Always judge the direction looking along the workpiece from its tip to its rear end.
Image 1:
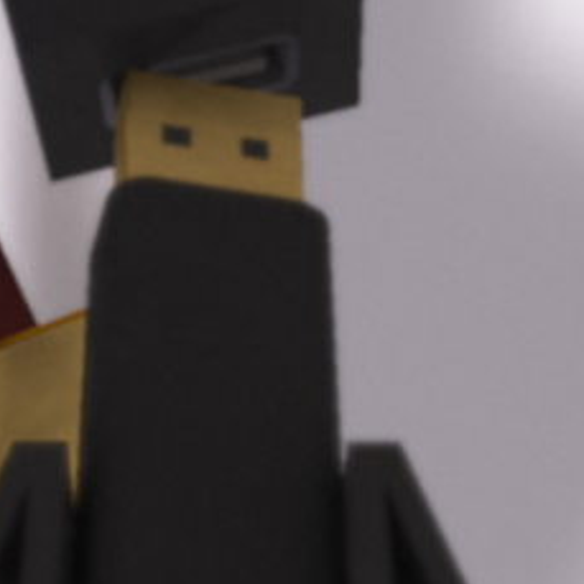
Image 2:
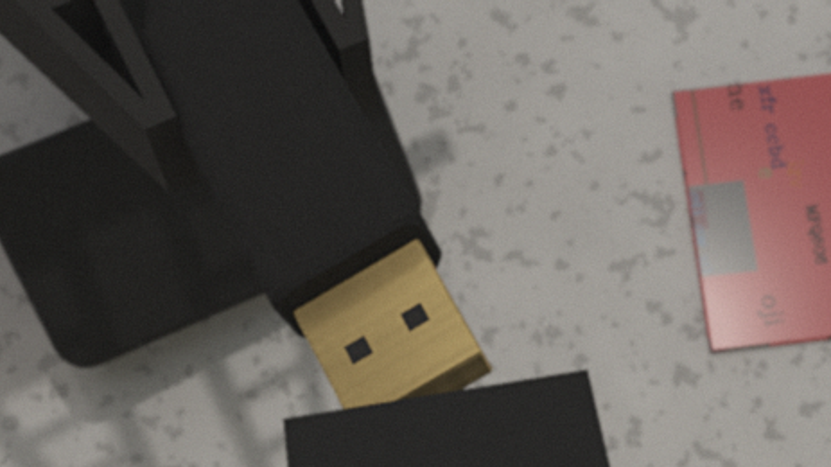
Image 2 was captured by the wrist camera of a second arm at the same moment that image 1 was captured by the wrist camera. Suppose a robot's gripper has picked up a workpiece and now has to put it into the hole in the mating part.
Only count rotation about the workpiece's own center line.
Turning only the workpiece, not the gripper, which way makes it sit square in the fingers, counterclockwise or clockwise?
Clockwise
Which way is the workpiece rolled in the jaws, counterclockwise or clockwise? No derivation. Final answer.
Counterclockwise
